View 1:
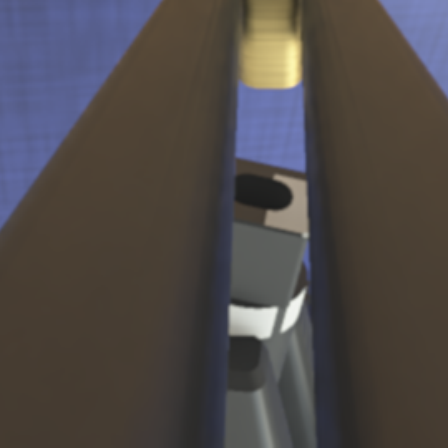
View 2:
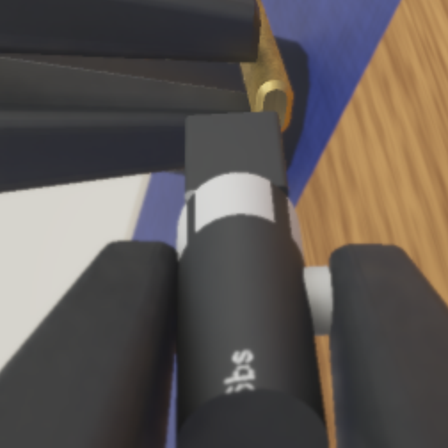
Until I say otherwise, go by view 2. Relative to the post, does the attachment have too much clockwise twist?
No.

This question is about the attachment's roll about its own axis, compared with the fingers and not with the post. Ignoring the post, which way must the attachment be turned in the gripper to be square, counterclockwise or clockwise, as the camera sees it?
It must be turned clockwise in the gripper.

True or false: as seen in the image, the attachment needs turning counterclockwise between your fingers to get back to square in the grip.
False

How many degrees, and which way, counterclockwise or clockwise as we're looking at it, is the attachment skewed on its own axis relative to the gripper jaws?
2 degrees counterclockwise

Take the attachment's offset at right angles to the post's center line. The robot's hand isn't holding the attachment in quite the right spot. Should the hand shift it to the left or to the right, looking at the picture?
It should shift it to the right.

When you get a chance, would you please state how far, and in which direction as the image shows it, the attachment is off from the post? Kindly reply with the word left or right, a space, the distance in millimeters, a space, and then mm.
left 5 mm

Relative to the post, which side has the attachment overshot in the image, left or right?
Left

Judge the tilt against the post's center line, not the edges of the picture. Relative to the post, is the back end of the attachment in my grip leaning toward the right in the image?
No

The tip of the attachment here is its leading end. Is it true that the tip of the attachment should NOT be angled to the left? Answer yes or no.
no

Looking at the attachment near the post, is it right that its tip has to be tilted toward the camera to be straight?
No

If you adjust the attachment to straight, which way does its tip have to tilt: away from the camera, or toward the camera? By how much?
Away from the camera, 8 degrees

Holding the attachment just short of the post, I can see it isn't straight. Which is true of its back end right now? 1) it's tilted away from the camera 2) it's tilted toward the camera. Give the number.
1
